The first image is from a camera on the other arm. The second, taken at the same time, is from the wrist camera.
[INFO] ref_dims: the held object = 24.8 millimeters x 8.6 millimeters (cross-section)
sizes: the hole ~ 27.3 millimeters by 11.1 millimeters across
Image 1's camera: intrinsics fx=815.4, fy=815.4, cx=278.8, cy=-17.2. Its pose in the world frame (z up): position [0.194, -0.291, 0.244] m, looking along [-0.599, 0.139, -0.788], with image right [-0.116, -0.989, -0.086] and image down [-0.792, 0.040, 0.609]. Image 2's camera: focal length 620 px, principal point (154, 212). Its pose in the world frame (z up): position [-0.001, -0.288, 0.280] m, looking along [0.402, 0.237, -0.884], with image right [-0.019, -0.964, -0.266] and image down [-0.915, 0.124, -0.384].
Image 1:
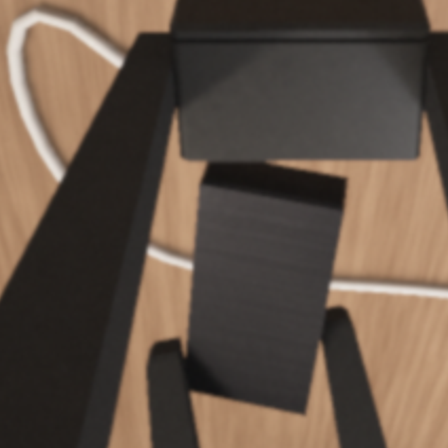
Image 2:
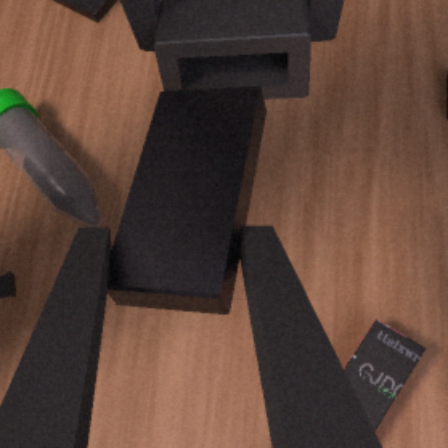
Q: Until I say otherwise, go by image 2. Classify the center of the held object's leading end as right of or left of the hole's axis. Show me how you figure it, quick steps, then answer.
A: Leading end at (213, 99), hole at (233, 71)
Gap along the axis ≈ 10.7 mm
Pushed straight in, it lands at (216, 67)
Its miss has a component of 17.2 px left
Scale that way ≈ 3.99 px/mm
Offset = 17.2 / 3.99 = 4.3 mm
So: left
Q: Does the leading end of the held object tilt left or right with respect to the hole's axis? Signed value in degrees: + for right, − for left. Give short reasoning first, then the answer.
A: Leading end at (213, 99)
50 mm back along its center line: (168, 283)
If it were straight, that would be at (197, 285)
The difference has a component of 29.7 px left
At about 5.01 px/mm, that's 29.7 / 5.01 = 5.9 mm
Its rear end leans asin(5.9 / 50) = 7° that way, so its leading end points right
So: 7
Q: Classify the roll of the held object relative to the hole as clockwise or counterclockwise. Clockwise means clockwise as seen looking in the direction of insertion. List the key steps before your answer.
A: Across its leading end, its midline runs from (168, 101) to (261, 96)
Matched to the hole, that would run from (167, 96) to (262, 101)
So it's rolled about 8° counterclockwise
So: counterclockwise
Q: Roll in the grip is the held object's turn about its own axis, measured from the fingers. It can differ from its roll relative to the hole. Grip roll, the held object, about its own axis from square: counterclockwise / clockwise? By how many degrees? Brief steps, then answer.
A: Across its leading end, its midline runs from (168, 101) to (261, 96)
Square in the fingers, that would run from (166, 91) to (261, 106)
So it's rolled about 16° counterclockwise
So: counterclockwise, 16°
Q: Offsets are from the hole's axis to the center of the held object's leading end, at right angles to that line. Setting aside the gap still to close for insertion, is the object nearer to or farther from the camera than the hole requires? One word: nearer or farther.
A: nearer
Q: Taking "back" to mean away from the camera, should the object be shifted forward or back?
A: back
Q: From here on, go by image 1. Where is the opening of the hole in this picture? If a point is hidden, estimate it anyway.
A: (299, 120)
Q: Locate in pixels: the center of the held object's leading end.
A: (275, 177)
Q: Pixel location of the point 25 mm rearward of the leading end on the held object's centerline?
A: (261, 282)
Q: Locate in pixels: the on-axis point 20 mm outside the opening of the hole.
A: (299, 212)
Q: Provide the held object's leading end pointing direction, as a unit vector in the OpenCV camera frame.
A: [0.11, -0.88, -0.46]
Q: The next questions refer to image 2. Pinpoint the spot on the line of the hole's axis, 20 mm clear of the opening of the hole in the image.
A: (229, 132)
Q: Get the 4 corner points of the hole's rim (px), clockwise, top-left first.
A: (176, 58), (288, 52), (288, 85), (182, 89)
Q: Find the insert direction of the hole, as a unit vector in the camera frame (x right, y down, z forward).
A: [0.11, -0.84, 0.54]
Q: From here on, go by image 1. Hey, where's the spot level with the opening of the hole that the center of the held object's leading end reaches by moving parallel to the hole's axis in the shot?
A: (274, 127)
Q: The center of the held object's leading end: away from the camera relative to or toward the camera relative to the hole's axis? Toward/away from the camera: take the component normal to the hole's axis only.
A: toward
